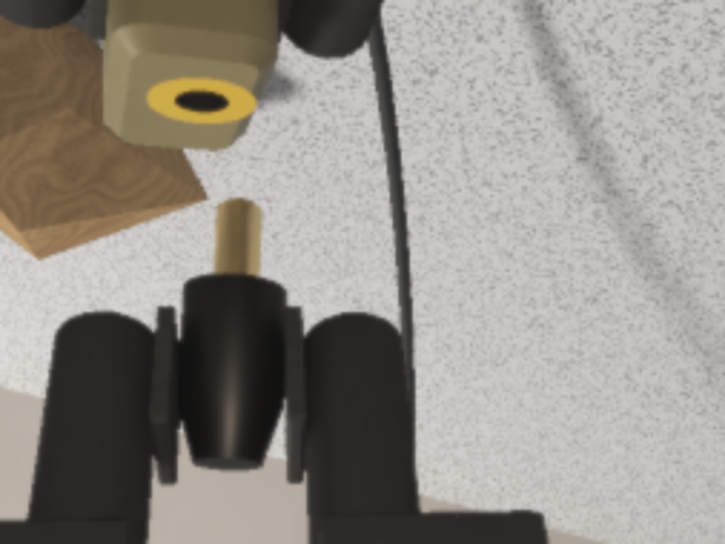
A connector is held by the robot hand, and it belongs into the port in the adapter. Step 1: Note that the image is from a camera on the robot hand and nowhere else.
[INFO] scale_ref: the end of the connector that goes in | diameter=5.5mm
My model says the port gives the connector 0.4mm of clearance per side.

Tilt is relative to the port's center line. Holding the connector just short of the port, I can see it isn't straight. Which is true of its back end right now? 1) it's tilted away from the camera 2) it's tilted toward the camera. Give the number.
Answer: 2

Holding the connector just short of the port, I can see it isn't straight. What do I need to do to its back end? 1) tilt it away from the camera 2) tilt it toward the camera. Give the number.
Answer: 1

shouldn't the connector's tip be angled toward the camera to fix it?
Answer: yes

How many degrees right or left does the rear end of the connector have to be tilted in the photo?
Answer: 2.8° right.

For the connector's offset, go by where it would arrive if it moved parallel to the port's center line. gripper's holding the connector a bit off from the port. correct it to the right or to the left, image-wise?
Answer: to the left

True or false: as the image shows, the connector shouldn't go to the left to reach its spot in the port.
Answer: False

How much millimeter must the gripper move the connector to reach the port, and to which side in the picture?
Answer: 4.3 mm to the left

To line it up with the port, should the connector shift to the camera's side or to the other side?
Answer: the camera's side

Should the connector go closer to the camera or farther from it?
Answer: Closer

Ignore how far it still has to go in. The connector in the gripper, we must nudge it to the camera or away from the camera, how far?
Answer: To the camera, 7.6 mm.
